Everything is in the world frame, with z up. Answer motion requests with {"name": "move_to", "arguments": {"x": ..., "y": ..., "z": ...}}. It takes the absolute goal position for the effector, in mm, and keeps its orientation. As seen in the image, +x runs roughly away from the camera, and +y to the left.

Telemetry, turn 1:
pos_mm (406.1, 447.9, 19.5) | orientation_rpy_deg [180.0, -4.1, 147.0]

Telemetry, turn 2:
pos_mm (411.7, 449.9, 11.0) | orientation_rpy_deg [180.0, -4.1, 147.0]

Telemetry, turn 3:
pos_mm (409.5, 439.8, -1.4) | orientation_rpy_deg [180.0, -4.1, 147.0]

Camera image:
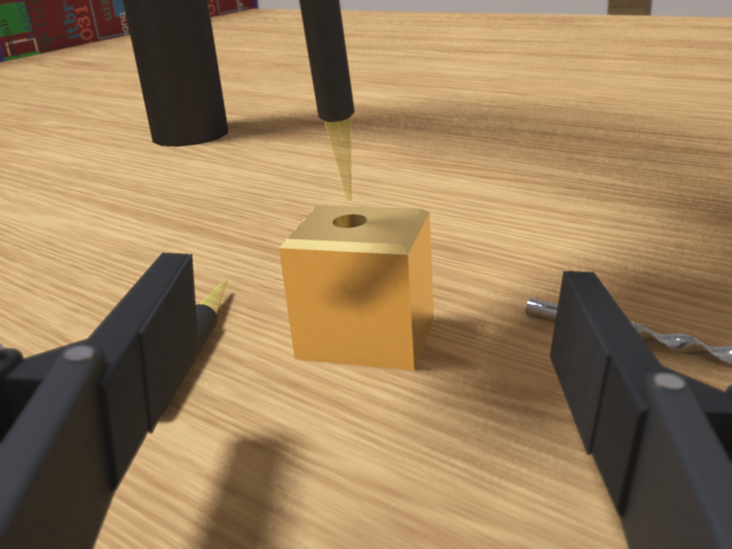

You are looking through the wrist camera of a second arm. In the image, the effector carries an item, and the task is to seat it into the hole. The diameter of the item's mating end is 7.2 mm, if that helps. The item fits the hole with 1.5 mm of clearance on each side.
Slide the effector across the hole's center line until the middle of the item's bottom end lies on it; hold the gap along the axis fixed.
{"name": "move_to", "arguments": {"x": 410.6, "y": 440.4, "z": -1.4}}
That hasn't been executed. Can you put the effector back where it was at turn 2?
{"name": "move_to", "arguments": {"x": 411.7, "y": 449.9, "z": 11.0}}
